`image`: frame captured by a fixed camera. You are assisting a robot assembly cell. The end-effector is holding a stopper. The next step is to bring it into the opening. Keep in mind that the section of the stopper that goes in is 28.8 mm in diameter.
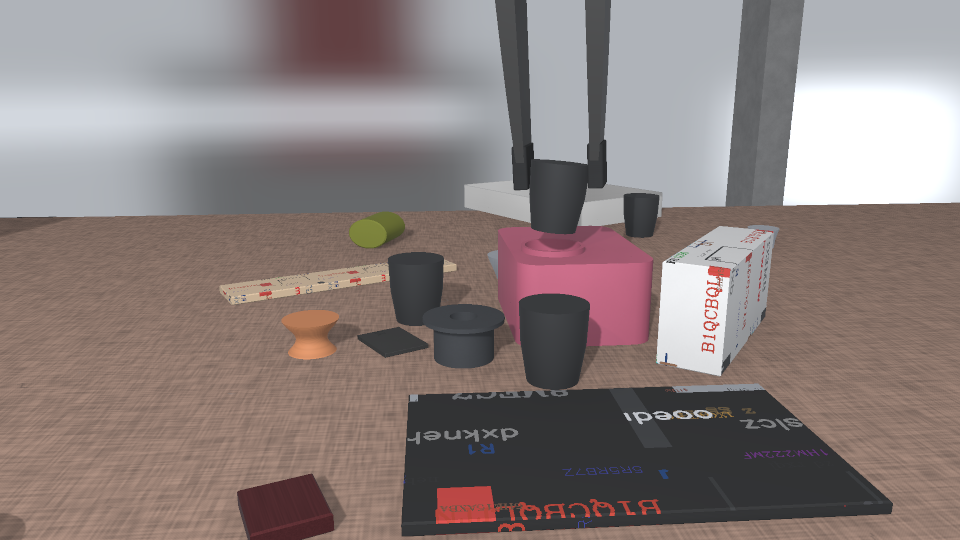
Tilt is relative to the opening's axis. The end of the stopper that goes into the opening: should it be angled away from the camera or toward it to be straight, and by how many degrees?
Away from the camera, 1.9°

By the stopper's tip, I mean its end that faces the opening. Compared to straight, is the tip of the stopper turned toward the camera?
Yes

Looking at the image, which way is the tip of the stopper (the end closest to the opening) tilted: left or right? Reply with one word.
left
